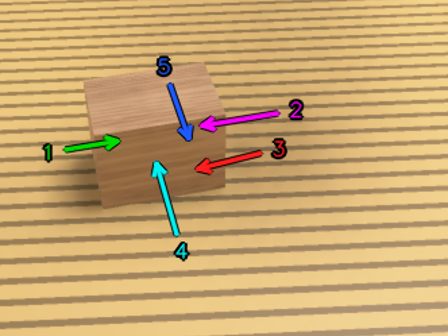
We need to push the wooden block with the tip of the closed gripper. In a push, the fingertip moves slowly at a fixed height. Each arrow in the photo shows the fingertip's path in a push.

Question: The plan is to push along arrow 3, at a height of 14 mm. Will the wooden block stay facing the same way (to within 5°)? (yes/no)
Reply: no
